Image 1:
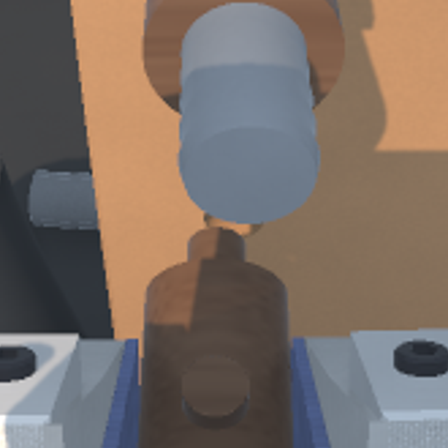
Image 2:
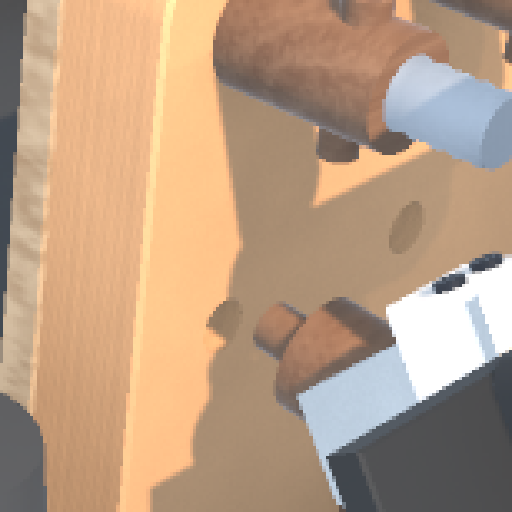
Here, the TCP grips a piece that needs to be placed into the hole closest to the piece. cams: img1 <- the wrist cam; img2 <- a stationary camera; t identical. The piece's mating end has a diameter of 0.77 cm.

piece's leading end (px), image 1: (216, 243)
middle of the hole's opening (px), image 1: (234, 218)
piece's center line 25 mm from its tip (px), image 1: (215, 415)
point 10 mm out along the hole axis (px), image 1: (236, 270)
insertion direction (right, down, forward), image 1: [0.01, -0.73, 0.68]
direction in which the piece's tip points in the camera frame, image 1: [0.02, -0.81, 0.59]
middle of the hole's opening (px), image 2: (222, 326)
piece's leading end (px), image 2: (270, 324)
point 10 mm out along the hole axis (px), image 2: (276, 352)
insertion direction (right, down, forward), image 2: [-0.71, -0.37, 0.60]
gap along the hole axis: 10.3 mm
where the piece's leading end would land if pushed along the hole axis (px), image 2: (214, 297)
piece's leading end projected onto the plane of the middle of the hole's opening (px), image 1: (215, 189)
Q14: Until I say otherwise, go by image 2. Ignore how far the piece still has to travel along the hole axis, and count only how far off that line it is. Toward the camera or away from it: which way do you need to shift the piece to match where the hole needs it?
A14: Away
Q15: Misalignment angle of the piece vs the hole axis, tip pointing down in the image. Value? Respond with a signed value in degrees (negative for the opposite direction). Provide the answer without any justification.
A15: -6
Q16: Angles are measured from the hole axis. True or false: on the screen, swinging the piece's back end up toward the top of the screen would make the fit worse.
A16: False
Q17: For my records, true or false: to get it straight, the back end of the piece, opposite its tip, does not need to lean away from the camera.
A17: True
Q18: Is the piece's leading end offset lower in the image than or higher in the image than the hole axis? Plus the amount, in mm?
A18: higher, 3.2 mm
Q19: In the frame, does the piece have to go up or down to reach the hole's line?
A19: It has to go down in the frame.
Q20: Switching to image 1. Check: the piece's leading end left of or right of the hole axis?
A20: left
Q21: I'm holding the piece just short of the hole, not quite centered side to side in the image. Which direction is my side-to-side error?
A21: Leftward.
